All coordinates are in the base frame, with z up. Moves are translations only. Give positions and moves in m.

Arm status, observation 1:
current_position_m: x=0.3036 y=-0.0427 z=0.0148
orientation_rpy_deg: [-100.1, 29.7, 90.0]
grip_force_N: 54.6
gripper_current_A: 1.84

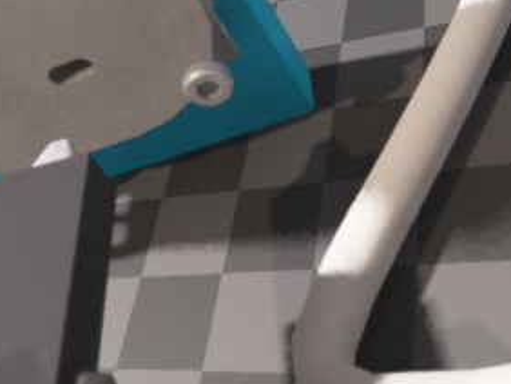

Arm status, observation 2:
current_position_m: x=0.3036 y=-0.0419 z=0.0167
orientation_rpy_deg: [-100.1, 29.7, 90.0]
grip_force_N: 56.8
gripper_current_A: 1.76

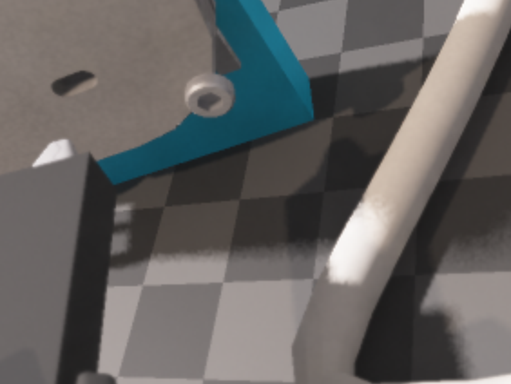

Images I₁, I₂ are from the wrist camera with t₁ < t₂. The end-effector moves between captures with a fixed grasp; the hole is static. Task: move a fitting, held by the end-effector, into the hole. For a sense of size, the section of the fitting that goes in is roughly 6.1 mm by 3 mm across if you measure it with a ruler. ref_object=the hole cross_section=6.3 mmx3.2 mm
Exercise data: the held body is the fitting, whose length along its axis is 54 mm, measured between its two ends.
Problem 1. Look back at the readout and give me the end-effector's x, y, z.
x=0.3036 y=-0.0419 z=0.0167

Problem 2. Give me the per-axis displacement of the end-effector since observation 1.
x=0.0000 y=0.0008 z=0.0019

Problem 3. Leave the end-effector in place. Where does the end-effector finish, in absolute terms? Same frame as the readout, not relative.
x=0.3036 y=-0.0419 z=0.0167
